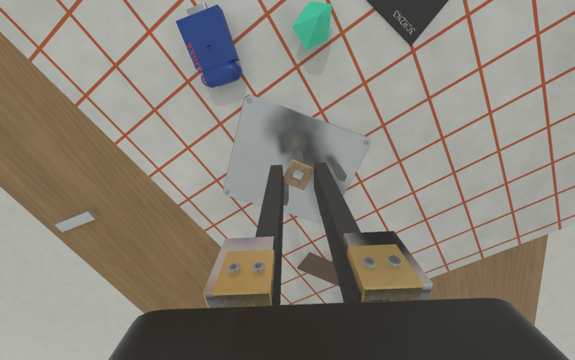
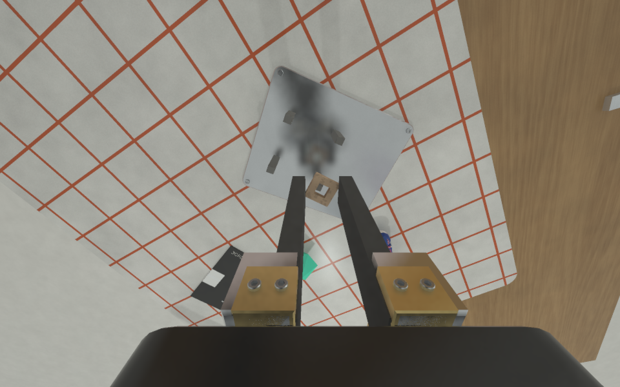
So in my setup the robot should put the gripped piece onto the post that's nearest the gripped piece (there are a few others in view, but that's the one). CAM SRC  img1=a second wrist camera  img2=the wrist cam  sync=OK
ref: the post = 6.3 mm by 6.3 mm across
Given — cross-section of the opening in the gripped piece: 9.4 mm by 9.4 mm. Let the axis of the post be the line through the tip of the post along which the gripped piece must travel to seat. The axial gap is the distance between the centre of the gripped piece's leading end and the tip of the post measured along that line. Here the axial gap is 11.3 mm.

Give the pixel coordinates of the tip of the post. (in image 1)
[299, 164]
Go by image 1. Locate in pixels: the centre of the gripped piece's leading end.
[298, 173]
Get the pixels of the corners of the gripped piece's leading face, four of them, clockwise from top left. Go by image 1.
[292, 158], [314, 167], [303, 187], [282, 179]
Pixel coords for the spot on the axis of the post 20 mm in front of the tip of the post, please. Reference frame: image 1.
[300, 172]
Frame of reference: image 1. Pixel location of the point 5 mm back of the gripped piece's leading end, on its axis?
[298, 176]
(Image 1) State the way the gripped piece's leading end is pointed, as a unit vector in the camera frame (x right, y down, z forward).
[0.00, -0.47, 0.88]
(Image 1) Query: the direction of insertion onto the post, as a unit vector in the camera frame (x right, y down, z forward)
[0.01, -0.42, 0.91]
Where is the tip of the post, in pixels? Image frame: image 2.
[318, 187]
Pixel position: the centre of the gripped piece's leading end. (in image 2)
[321, 188]
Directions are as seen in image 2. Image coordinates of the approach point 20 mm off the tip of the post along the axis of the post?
[319, 198]
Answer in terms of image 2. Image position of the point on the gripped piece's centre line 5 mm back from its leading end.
[322, 190]
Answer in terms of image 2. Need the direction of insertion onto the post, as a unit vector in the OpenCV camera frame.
[-0.01, -0.43, 0.90]
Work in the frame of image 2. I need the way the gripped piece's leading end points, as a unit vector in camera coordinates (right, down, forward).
[0.00, -0.37, 0.93]
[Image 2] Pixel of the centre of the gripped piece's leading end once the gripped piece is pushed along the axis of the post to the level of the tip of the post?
[320, 182]
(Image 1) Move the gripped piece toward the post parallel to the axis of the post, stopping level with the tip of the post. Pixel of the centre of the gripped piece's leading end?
[297, 168]
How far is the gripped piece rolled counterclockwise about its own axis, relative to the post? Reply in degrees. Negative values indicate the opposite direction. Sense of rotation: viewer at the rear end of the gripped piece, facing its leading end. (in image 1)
-5
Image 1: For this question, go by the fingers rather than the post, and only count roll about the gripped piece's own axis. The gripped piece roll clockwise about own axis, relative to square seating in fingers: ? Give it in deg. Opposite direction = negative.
27
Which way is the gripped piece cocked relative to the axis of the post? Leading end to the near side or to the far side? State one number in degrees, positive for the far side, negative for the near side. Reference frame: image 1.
-3
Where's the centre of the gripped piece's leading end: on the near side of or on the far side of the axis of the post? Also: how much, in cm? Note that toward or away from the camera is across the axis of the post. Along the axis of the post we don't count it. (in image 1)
0.4 cm to the far side
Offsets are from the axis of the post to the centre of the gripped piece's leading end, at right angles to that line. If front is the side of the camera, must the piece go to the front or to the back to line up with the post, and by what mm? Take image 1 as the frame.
To the front, 4 mm.
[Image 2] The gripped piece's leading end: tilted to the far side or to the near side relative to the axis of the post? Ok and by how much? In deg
3° to the far side
